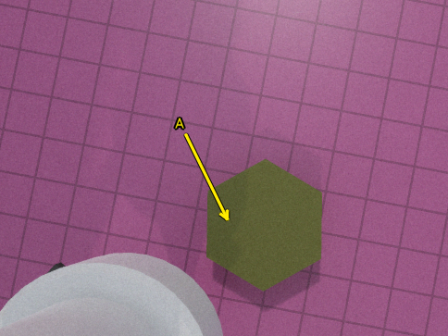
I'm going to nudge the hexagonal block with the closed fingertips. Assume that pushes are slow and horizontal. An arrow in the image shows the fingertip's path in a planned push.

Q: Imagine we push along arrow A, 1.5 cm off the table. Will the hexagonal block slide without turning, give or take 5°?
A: No

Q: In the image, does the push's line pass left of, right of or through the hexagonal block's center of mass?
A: Left of it

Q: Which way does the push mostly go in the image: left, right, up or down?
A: down

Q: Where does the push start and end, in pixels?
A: From [185, 134] to [227, 219]
